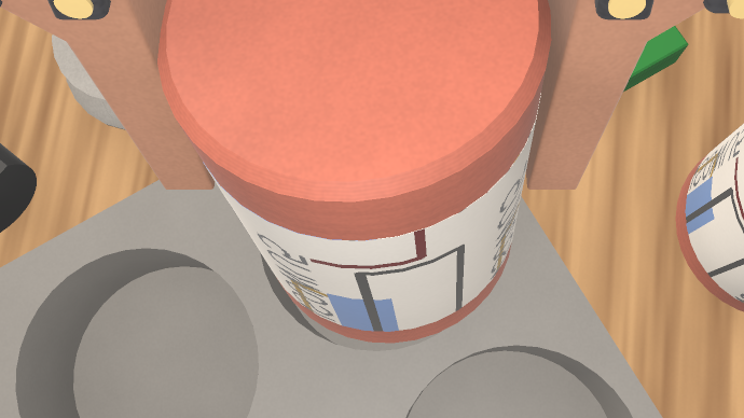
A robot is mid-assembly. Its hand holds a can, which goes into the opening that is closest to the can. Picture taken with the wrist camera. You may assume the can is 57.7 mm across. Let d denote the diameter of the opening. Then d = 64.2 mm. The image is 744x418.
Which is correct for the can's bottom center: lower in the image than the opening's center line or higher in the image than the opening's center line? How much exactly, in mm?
3.9 mm lower
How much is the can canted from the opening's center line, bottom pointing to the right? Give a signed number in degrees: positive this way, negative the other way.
1
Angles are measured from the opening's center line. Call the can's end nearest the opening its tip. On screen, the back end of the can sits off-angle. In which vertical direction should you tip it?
Down
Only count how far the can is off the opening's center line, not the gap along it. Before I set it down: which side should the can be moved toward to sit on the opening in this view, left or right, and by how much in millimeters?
Left, 4.9 millimeters
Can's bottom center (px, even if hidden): [390, 225]
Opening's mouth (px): [377, 230]
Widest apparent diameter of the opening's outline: 238 px
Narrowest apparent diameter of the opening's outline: 230 px
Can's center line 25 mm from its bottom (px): [381, 179]
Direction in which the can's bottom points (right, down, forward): [0.05, 0.40, 0.91]
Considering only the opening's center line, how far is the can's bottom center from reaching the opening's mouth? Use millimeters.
Can't tell exactly when looking along the axis: about 20 to 42 mm. A look from the side would help.
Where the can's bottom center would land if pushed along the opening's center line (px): [395, 244]
